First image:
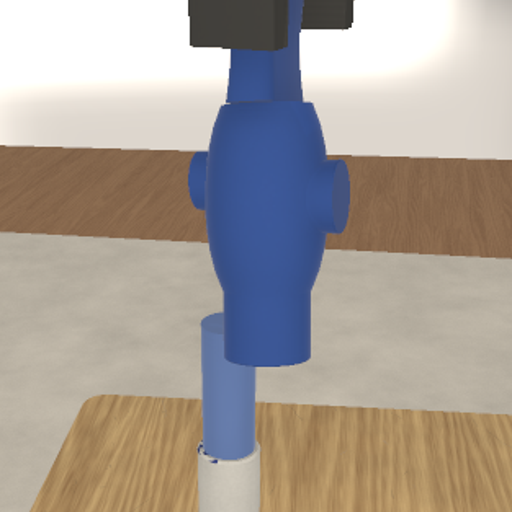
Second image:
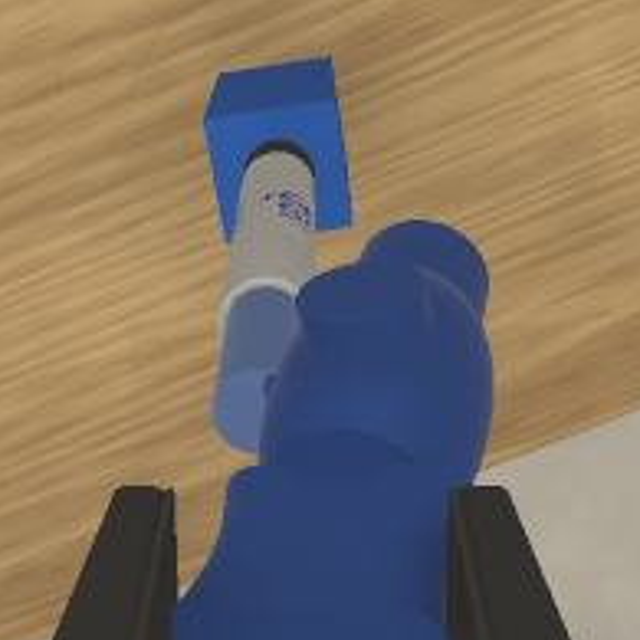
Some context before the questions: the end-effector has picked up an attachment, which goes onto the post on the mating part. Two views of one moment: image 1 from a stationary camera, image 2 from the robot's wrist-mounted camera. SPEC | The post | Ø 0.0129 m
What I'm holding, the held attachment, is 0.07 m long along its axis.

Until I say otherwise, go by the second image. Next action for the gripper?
Tilt the attachment's rear end 12.7 degrees right and 7.0 degrees to the near side, pivoting on its leading end. Shift the attachment 22.5 mm left and 19.9 mm to the far side. Then push it straight on.
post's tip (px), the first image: [228, 322]
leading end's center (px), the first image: [267, 357]
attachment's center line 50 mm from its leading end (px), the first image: [266, 100]
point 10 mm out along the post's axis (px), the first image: [228, 283]
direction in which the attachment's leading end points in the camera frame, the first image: [0.02, 0.98, 0.20]
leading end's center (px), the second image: [422, 280]
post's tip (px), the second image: [258, 412]
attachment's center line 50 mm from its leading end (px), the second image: [348, 508]
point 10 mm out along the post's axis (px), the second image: [255, 444]
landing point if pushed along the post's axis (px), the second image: [419, 266]
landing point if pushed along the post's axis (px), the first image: [266, 382]
